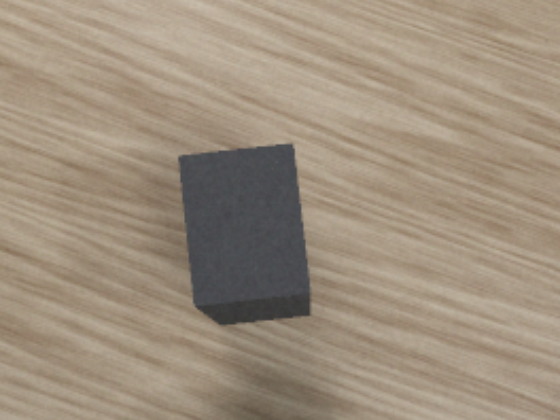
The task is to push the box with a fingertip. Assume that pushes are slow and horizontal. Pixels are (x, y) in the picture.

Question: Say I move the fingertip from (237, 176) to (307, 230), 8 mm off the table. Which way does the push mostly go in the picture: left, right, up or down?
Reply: right

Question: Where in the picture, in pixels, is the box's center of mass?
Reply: (252, 245)

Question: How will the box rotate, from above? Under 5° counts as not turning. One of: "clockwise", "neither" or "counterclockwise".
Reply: clockwise
